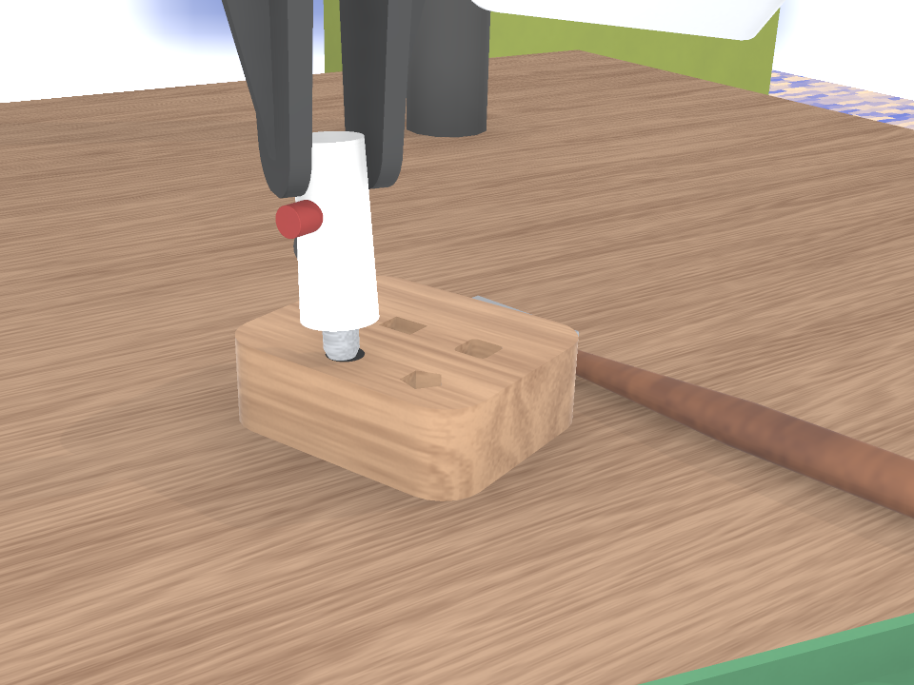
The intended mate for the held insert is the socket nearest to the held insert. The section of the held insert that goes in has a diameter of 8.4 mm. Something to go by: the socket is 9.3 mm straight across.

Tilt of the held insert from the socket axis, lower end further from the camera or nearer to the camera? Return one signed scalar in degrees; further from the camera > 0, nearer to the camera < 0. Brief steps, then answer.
If it were straight, the held insert would be seen about 66° from end-on
It's seen about 70° from end-on
Its rear end leans 70 - 66 = 4° further from the camera, so its lower end points nearer to the camera
=> -4
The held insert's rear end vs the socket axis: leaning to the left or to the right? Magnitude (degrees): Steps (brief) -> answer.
Lower end at (342,355)
50 mm back along its center line: (328,141)
If it were straight, that would be at (339,144)
The difference has a component of 10.2 px to the left
At about 4.62 px/mm, that's 10.2 / 4.62 = 2.2 mm
Its rear end leans asin(2.2 / 50) = 3° that way, so its lower end points to the right
=> left, 3°
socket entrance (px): (345,353)
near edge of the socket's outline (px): (345,362)
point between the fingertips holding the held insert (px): (330,188)
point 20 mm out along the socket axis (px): (344,273)
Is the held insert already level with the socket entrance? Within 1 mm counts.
yes
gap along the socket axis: 0.4 mm
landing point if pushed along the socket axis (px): (342,357)
